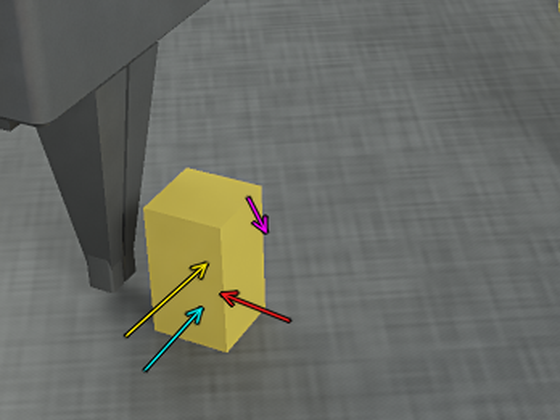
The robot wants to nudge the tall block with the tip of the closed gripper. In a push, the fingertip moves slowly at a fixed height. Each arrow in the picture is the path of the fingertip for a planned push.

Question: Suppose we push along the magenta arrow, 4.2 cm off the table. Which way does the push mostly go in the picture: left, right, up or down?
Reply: down

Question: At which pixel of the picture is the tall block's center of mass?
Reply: [206, 259]

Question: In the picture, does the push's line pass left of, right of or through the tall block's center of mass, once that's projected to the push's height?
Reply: Right of it

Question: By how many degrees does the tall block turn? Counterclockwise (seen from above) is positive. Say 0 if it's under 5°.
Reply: -31
